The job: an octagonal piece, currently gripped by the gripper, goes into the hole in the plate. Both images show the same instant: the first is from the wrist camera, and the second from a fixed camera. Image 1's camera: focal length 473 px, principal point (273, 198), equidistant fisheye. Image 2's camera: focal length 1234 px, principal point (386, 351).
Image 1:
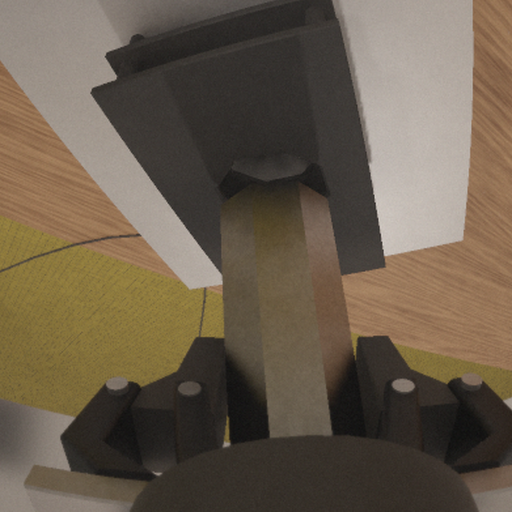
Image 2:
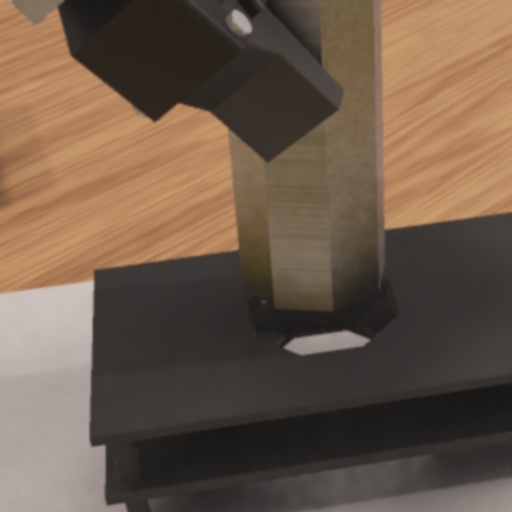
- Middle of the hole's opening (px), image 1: (273, 192)
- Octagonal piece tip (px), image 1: (274, 214)
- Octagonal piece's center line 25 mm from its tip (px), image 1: (281, 290)
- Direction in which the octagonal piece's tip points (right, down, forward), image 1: [-0.08, -0.80, 0.59]
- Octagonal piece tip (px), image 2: (314, 273)
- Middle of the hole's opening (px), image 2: (322, 307)
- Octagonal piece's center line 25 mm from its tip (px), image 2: (309, 173)
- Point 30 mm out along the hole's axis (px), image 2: (310, 194)
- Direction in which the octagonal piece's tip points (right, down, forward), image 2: [0.01, 0.82, 0.57]
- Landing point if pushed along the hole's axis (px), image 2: (318, 307)
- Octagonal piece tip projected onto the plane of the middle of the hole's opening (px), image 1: (272, 190)

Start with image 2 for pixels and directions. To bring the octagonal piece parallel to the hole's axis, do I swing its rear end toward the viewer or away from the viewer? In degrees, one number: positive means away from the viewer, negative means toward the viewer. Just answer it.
-2

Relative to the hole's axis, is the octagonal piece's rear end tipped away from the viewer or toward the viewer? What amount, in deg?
2° away

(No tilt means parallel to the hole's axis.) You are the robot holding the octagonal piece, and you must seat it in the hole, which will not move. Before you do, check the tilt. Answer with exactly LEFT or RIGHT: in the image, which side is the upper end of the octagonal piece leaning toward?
RIGHT

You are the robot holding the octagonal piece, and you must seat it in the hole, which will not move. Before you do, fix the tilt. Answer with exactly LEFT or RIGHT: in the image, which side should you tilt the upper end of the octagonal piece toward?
LEFT
